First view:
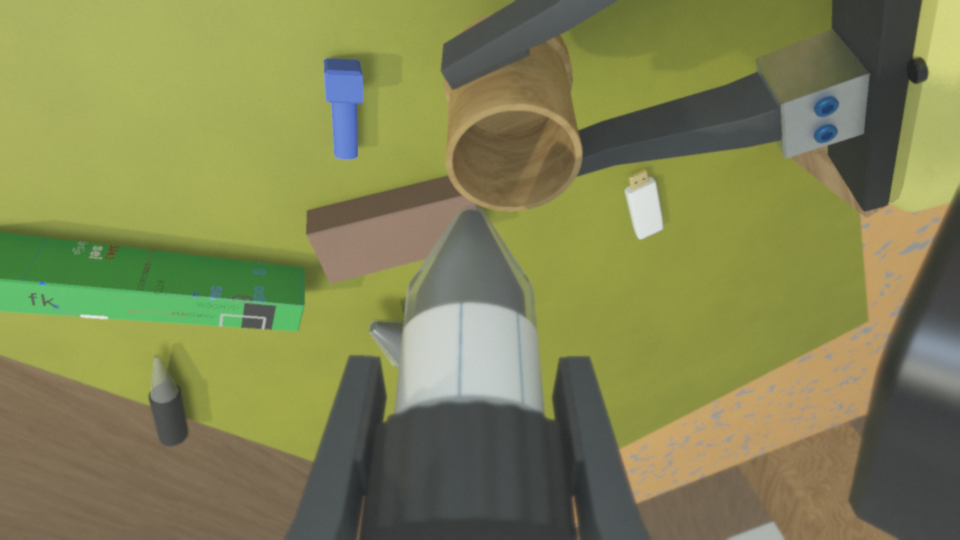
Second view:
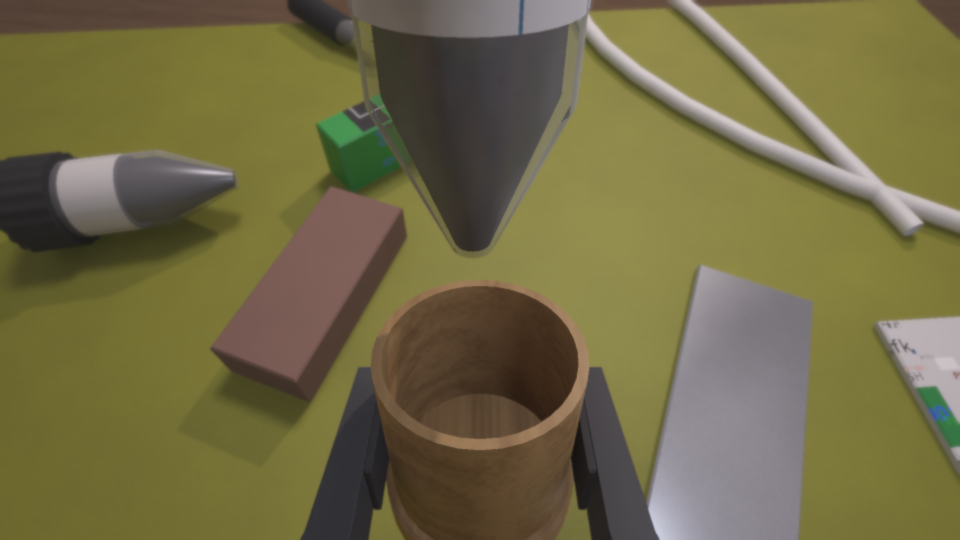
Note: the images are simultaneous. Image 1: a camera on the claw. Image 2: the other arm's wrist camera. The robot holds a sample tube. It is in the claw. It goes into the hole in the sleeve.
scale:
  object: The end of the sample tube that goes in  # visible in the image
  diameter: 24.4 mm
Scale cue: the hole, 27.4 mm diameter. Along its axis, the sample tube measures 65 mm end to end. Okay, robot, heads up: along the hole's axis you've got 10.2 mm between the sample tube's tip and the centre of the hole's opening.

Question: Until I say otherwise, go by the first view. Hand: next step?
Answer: Shift the sample tube 9.7 mm to the right and 5.6 mm nearer to the camera. Then slide it straight in.
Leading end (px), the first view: x=471, y=215
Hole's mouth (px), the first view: x=513, y=163
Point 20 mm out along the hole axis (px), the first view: x=518, y=229
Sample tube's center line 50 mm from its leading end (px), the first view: x=469, y=441
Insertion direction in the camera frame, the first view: [-0.01, -0.79, 0.62]
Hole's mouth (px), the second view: x=480, y=351
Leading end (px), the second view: x=472, y=244
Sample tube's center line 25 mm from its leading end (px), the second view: x=470, y=68
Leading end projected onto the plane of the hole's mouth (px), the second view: x=473, y=296
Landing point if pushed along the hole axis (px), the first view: x=471, y=183
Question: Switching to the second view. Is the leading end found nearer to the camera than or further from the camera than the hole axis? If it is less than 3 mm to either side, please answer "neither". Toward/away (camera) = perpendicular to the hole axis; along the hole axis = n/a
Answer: Further
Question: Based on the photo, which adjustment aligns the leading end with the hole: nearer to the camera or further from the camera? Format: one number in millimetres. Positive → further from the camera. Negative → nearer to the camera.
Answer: -11.2
